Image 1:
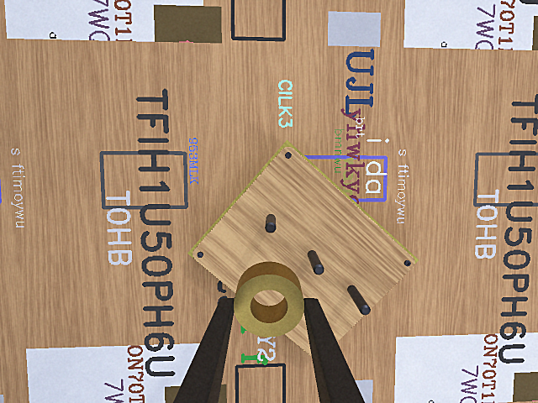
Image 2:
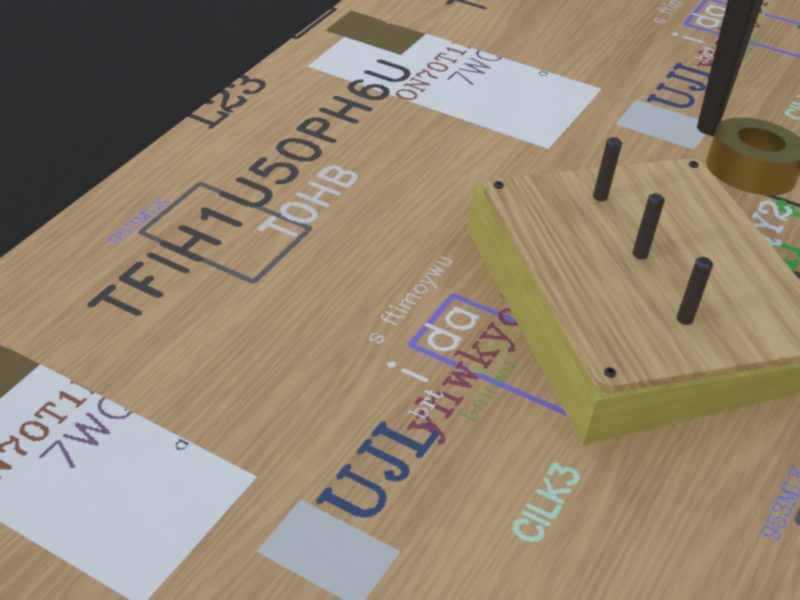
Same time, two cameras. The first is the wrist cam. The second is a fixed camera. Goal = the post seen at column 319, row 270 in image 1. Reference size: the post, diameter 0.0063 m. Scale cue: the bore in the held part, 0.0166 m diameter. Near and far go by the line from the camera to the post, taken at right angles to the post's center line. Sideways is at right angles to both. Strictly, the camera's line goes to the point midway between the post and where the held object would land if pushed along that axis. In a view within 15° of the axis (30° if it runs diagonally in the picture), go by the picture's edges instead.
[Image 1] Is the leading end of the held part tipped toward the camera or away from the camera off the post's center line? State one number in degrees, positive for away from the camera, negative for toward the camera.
-5
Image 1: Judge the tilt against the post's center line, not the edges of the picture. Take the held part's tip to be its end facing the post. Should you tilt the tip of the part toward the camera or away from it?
away
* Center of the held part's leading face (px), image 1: (269, 290)
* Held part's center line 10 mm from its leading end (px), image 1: (269, 303)
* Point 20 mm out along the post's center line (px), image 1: (326, 286)
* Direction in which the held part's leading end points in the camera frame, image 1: [0.00, -0.22, 0.98]
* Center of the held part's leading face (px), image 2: (750, 171)
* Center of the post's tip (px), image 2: (657, 196)
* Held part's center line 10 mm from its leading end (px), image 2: (759, 146)
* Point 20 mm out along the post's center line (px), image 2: (670, 151)
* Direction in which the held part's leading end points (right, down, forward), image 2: [-0.13, 0.80, 0.59]
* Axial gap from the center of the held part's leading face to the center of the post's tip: 23.2 mm
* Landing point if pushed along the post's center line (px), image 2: (731, 224)
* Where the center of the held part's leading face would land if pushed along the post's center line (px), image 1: (269, 271)
